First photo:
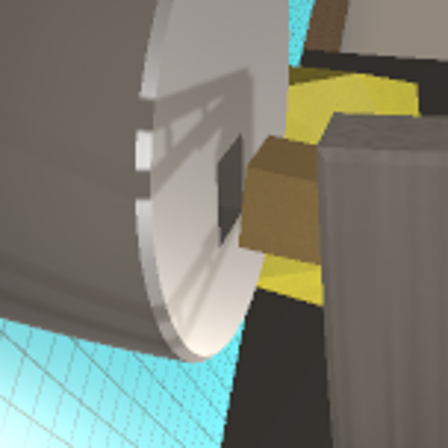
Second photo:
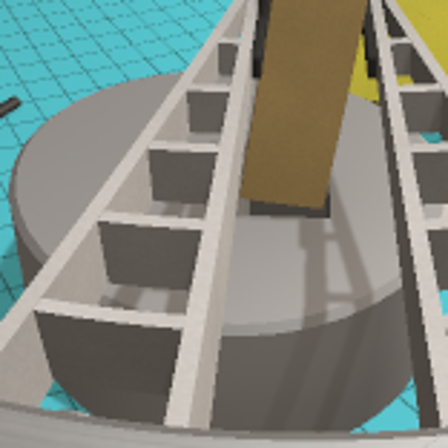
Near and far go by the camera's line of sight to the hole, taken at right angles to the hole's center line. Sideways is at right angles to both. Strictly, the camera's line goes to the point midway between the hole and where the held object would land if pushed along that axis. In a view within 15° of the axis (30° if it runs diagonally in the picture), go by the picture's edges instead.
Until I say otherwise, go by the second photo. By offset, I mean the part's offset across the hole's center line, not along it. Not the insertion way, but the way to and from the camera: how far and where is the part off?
2 mm too close to the camera
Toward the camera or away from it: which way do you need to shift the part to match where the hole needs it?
Away
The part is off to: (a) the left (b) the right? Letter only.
a
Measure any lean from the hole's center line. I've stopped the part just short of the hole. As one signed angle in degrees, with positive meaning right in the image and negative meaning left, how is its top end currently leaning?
7°
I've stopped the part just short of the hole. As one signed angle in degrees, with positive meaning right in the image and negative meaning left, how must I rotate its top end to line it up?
-7°
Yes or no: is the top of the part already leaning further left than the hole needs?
no
